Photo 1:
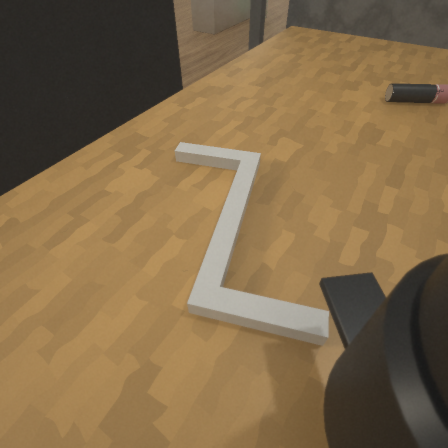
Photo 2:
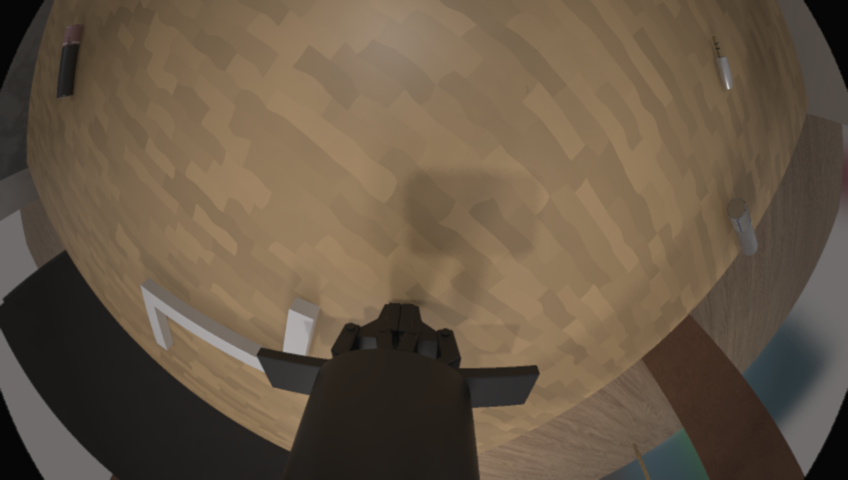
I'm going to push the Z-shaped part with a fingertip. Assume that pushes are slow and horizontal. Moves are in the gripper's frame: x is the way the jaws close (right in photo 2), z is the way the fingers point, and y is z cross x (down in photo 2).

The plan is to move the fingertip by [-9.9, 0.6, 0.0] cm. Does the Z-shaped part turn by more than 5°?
Yes
